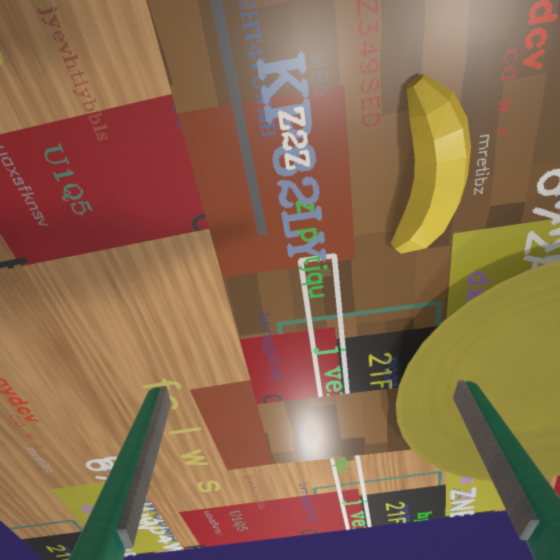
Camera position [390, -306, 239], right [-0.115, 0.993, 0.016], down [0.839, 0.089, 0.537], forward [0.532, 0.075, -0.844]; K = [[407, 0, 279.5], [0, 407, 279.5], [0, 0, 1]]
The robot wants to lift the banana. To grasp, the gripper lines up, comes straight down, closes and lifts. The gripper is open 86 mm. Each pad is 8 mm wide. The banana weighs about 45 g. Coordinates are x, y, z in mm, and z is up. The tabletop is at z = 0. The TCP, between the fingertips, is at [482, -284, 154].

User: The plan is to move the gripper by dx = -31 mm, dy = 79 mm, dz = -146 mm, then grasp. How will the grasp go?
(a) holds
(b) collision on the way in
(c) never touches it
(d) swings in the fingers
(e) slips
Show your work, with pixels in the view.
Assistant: Open fingertips: [360, 171] and [508, 169]
Their height above the table: 8 mm
Way in: clear.
The fingers overlap it by 19 mm from their tips.
Width at the pads: 30 mm
Once gripped, the pads press on it head-on.
Weight: about 45 g
Center of mass: [433, 176], 4 mm horizontally from the middle of where it's gripped
The pads can hold that.
Answer: a
